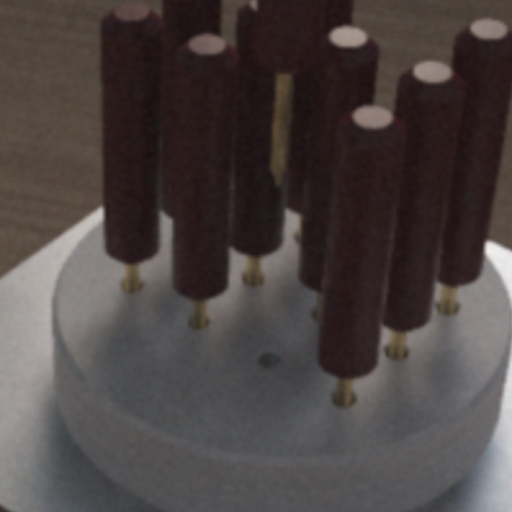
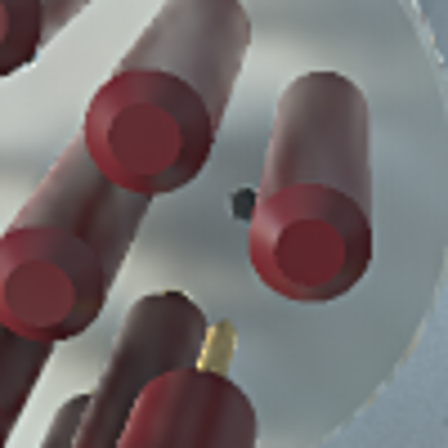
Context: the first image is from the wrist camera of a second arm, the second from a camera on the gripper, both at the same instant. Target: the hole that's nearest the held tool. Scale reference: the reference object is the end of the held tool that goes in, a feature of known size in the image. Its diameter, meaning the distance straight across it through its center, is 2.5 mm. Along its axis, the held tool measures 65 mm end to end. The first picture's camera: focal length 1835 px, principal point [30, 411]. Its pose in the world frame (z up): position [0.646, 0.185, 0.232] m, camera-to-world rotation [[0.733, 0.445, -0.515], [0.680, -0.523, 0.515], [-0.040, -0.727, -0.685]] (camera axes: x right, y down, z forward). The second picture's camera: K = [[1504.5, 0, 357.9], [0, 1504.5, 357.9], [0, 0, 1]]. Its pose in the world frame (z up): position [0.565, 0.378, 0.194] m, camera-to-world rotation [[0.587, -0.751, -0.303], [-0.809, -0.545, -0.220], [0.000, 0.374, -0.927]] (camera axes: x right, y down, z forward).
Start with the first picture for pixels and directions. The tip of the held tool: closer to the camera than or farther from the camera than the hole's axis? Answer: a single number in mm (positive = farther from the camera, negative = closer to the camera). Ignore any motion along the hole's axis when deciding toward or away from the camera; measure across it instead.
-1
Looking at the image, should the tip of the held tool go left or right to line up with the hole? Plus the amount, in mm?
0 mm
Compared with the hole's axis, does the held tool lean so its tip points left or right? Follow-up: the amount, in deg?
0°
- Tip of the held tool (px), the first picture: [277, 186]
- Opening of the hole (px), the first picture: [269, 358]
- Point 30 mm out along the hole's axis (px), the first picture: [279, 202]
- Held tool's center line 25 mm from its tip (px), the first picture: [288, 31]
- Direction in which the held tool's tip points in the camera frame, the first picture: [0.03, 0.75, 0.67]
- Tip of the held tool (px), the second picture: [227, 320]
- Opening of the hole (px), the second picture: [247, 206]
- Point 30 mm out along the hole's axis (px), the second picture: [223, 302]
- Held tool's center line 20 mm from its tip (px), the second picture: [197, 416]
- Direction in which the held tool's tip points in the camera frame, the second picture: [0.03, -0.37, 0.93]
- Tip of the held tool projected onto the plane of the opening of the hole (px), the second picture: [252, 209]
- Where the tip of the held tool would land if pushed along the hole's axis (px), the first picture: [266, 360]
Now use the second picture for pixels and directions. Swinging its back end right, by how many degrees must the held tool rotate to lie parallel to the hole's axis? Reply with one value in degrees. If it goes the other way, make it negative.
2
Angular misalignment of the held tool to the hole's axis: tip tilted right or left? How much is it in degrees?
Right, 2°
